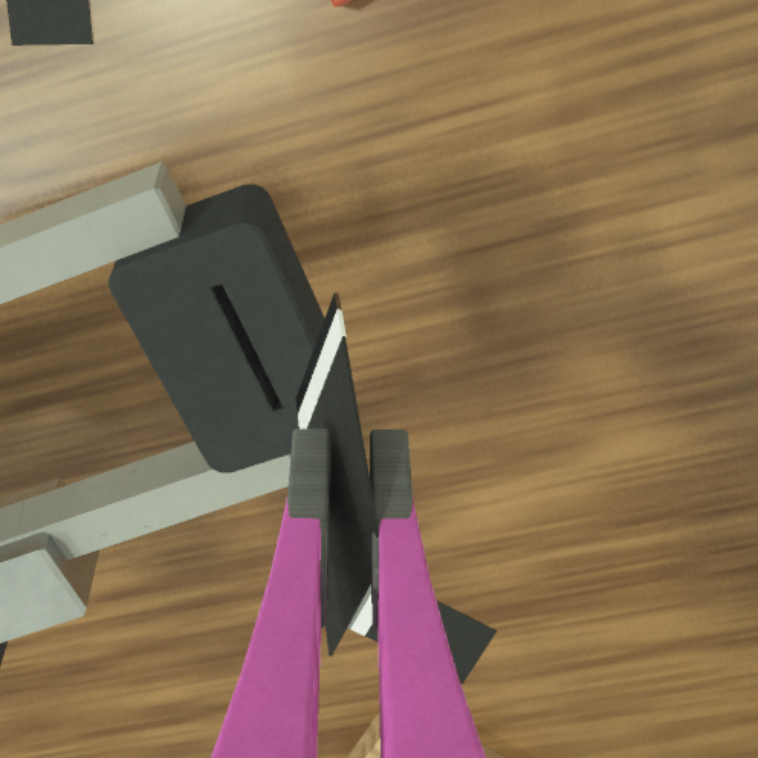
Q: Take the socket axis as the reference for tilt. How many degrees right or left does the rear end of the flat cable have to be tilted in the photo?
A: 8° left.
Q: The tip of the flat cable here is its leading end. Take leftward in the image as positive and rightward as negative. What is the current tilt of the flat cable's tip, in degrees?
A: 8°
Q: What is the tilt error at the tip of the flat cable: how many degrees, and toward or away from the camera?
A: 16° toward the camera
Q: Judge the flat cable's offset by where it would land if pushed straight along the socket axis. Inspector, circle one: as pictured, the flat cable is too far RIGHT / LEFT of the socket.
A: Right
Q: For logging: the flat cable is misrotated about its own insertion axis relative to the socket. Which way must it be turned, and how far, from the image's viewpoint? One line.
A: counterclockwise 35 degrees
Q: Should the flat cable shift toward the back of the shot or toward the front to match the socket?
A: Toward the back
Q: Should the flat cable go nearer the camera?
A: No
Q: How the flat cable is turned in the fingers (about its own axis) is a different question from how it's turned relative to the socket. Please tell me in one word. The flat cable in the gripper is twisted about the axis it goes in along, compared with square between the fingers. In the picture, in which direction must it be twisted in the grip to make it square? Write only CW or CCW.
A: CCW
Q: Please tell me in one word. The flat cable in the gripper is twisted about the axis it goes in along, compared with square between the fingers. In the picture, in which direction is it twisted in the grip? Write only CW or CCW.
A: CW
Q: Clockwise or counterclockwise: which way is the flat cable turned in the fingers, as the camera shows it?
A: clockwise
